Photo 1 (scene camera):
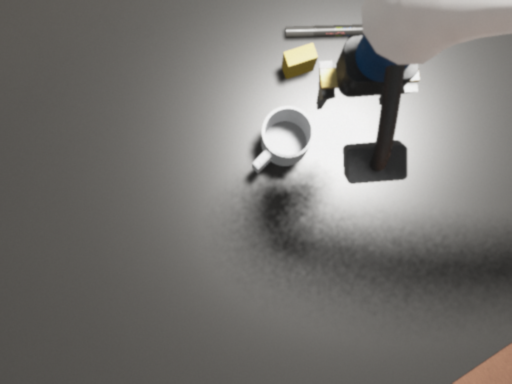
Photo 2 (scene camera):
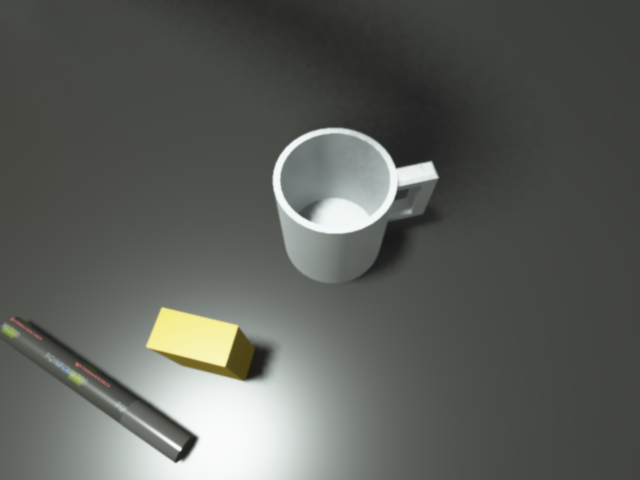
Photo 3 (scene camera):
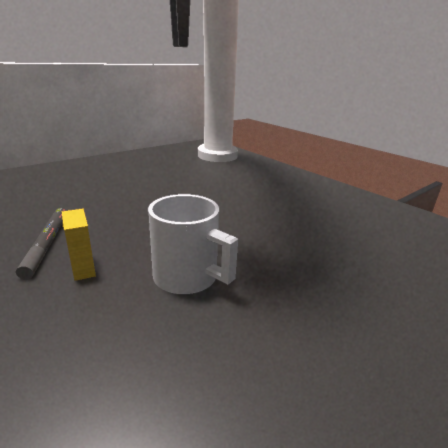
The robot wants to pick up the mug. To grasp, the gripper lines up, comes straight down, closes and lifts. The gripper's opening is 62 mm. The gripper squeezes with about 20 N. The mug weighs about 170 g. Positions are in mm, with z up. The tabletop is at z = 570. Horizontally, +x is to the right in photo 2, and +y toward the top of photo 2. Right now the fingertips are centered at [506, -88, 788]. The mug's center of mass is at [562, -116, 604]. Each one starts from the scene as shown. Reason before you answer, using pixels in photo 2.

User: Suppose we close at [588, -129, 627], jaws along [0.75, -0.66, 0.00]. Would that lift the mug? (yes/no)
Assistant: Open fingertips: [349, 185] and [433, 246]
Their height above the table: 57 mm
Way in: clear.
The fingers overlap it by 22 mm from their tips.
Width at the pads: 7 mm
Once gripped, the pads press on it head-on.
Weight: about 170 g
Center of mass: [342, 213], 27 mm horizontally from the middle of where it's gripped
The pads can hold that.
Answer: yes

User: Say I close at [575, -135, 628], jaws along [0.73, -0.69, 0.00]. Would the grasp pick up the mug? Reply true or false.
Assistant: Open fingertips: [328, 191] and [410, 256]
Their height above the table: 58 mm
Way in: clear.
The fingers overlap it by 21 mm from their tips.
Width at the pads: 4 mm
Once gripped, the pads press on it head-on.
Weight: about 170 g
Center of mass: [342, 213], 30 mm horizontally from the middle of where it's gripped
The pads can hold that.
Answer: true
